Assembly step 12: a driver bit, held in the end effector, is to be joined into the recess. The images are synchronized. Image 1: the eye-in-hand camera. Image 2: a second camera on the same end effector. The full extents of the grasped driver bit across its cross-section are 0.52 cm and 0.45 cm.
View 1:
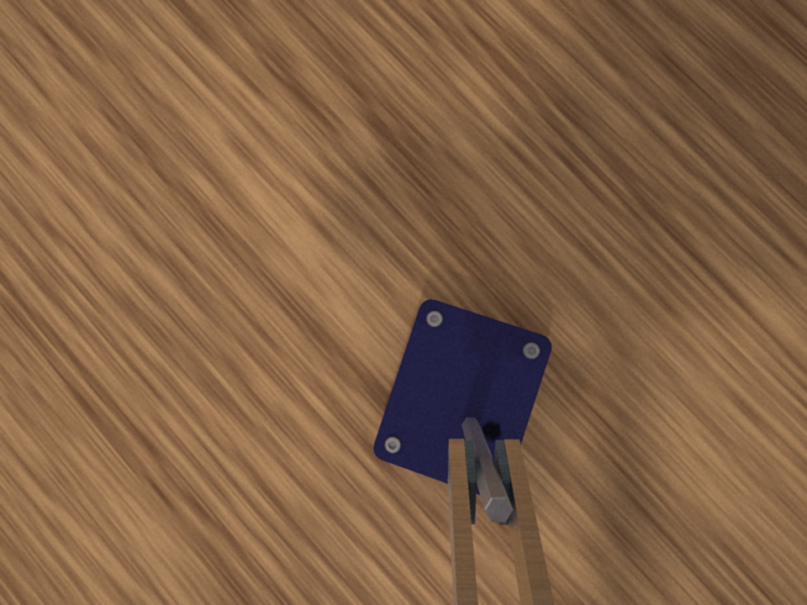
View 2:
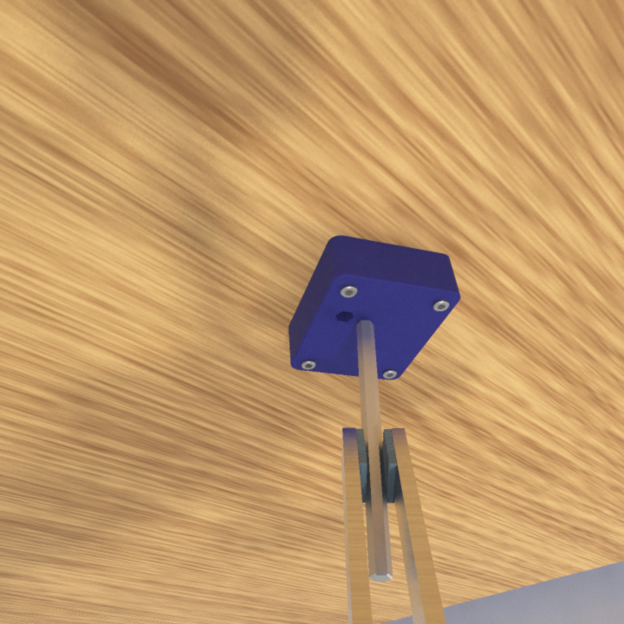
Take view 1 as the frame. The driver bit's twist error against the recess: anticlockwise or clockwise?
The twist error is anticlockwise.

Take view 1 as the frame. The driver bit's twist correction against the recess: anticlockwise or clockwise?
The twist correction is clockwise.

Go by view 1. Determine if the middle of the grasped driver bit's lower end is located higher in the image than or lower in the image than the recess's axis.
Higher

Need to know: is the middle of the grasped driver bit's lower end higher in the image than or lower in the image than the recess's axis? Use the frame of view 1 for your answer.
Higher

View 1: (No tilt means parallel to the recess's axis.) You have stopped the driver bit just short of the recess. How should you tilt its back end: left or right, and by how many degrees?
Left, 5°

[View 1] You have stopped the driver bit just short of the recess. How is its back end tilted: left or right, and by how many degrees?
Right, 5°

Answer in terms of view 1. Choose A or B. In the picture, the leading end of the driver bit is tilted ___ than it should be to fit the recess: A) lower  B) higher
B

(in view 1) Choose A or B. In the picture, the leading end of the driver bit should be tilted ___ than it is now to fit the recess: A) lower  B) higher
A

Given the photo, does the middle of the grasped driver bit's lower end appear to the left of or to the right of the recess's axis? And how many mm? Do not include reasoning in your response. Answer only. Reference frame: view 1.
Left, 6.0 mm

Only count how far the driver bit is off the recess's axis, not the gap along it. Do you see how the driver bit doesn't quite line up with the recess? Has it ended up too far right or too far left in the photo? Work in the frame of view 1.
It's ended up too far left.

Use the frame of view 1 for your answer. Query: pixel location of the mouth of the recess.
(491, 430)

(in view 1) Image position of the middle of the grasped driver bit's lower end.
(470, 424)

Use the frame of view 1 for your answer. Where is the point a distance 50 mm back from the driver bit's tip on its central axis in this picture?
(485, 471)

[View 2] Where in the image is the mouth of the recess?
(344, 318)

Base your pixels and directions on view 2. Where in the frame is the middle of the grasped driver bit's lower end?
(364, 324)

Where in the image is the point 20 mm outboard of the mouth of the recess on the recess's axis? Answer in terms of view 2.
(352, 373)

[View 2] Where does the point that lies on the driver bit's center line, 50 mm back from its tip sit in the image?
(374, 471)

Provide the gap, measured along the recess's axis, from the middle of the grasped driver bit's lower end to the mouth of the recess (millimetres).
1.6 mm

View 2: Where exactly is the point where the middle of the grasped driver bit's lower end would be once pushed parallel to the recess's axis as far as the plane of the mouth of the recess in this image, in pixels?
(364, 320)

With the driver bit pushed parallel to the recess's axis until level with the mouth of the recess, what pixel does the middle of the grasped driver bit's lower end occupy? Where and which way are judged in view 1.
(470, 424)
